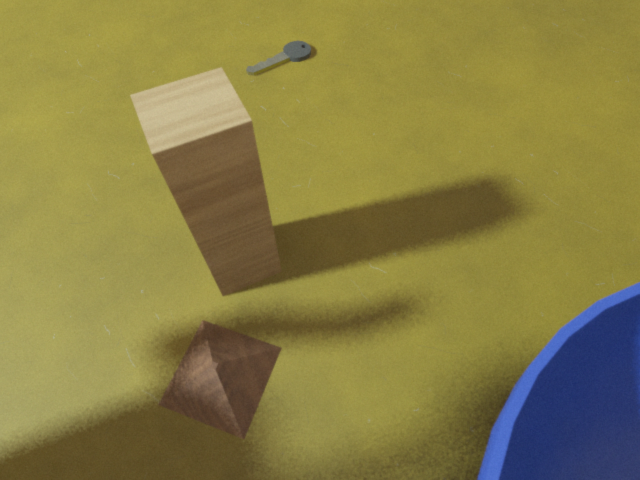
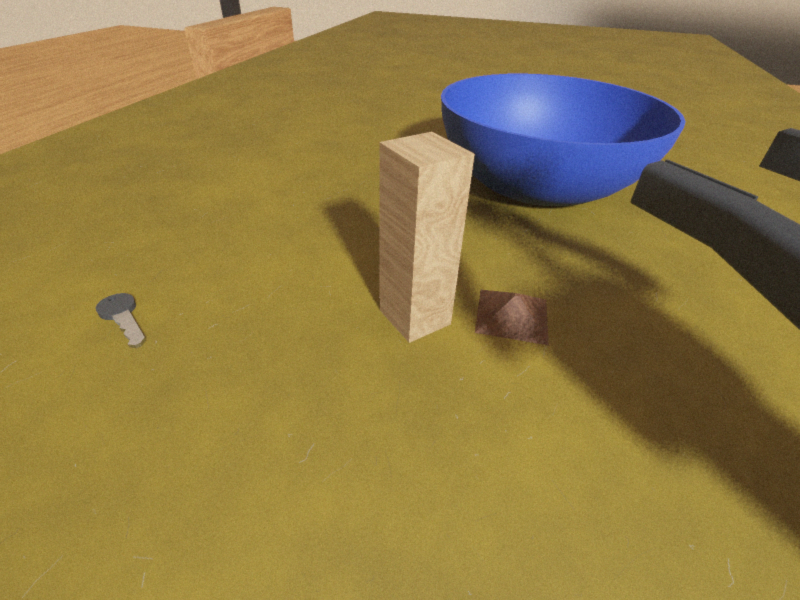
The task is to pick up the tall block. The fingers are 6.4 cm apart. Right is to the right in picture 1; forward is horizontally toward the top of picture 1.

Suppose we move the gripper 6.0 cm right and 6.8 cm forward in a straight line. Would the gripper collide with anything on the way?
No.
